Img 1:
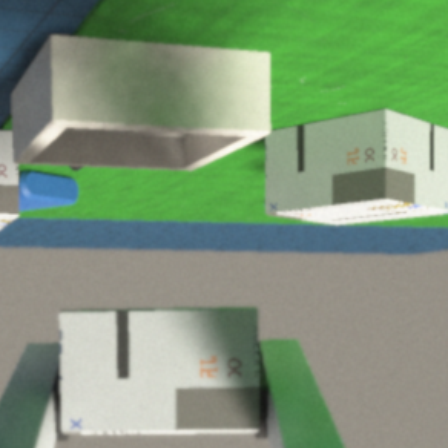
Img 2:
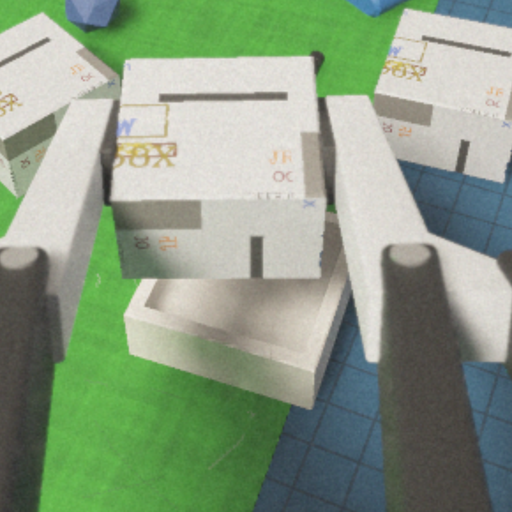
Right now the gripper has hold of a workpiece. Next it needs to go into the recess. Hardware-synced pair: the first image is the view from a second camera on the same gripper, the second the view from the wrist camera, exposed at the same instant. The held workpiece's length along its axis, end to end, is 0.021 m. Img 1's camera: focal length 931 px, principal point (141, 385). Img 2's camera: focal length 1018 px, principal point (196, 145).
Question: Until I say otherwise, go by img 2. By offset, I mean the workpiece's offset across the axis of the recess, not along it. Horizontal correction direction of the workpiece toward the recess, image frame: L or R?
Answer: R

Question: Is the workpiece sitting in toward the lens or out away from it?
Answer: in

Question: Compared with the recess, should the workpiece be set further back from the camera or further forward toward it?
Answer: Further back

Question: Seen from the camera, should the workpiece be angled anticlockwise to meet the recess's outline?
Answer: No
